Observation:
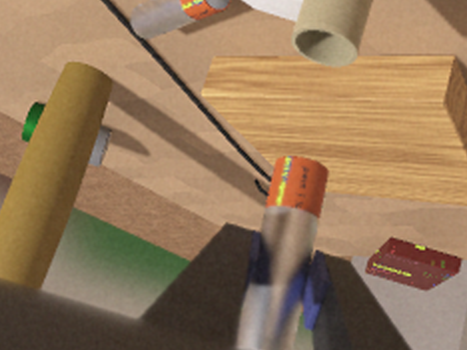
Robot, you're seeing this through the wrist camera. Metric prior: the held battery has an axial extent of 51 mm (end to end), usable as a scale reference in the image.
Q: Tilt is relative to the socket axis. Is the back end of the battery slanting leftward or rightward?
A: It slants rightward.
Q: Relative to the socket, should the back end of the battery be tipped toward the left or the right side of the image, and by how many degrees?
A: Toward the left side, 4 degrees
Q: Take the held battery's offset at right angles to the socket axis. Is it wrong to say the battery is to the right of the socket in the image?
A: No
